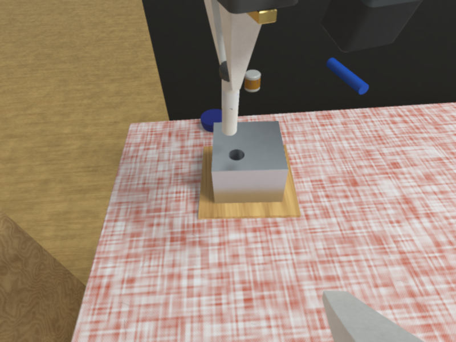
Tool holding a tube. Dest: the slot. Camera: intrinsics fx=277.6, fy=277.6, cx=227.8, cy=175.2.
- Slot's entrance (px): x=236, y=154
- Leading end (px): x=229, y=130
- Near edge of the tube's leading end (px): x=229, y=135
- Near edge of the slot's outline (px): x=236, y=160
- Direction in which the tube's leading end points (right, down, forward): [-0.02, 0.49, 0.87]
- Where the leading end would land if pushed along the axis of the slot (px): x=230, y=151

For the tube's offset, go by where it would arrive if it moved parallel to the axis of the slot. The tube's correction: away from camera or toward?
Toward the camera.

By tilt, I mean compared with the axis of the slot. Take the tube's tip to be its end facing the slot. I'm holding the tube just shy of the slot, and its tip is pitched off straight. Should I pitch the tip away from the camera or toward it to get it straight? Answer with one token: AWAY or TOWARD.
TOWARD

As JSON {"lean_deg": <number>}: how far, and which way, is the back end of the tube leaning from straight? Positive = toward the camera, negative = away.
{"lean_deg": 12}
